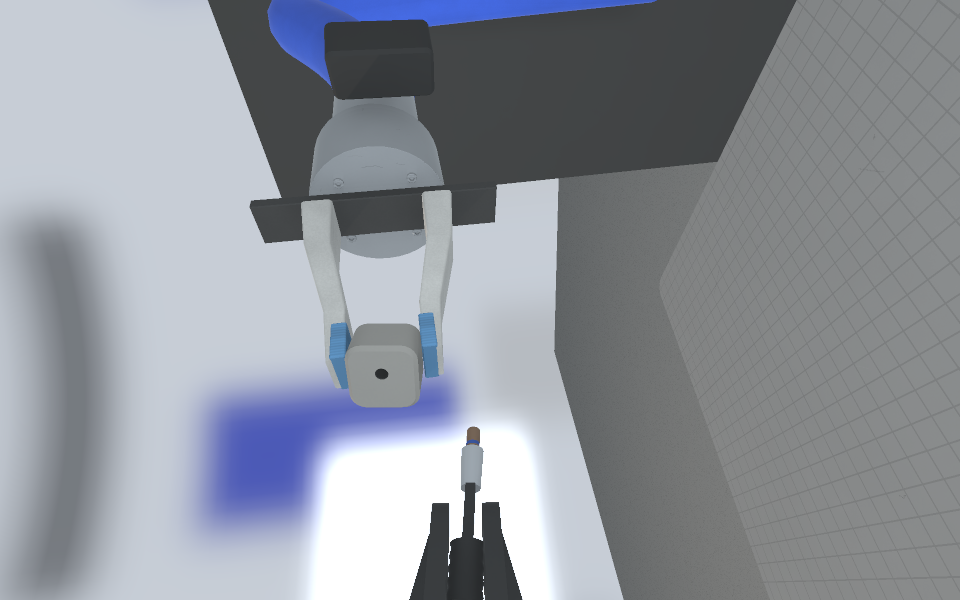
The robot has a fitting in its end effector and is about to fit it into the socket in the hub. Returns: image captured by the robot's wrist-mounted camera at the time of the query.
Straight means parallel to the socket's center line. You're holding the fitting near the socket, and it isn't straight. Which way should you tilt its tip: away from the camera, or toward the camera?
away

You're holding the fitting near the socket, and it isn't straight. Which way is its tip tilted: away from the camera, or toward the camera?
toward

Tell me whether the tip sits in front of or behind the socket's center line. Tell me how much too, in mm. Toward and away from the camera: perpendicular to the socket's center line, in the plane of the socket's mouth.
in front, 6 mm

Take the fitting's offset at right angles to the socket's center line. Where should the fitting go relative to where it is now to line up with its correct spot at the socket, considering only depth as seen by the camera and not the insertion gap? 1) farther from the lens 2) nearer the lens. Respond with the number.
1

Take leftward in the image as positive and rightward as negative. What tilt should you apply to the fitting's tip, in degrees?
2°

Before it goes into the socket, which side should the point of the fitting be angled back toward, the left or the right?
It should be angled back toward the left.

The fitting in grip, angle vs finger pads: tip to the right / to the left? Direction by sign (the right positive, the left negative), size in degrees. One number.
3

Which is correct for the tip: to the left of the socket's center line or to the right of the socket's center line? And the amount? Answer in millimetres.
right, 30 mm

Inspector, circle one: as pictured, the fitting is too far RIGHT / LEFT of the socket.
Right

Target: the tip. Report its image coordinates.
[473, 430]

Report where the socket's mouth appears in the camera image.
[381, 374]

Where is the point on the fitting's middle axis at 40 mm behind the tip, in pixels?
[465, 587]

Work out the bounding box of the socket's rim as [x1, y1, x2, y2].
[375, 369, 387, 379]

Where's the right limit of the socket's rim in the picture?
[387, 374]

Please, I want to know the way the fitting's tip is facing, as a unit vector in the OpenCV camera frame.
[0.04, -0.65, 0.76]

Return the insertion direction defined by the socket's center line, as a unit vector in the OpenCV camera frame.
[-0.03, -0.46, 0.89]

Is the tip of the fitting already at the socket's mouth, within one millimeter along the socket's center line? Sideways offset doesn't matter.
no

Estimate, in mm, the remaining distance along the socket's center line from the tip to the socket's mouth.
29 mm

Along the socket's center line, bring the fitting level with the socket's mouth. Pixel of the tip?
[472, 370]

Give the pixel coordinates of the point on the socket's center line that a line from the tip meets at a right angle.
[365, 435]

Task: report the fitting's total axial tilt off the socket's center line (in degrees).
13°
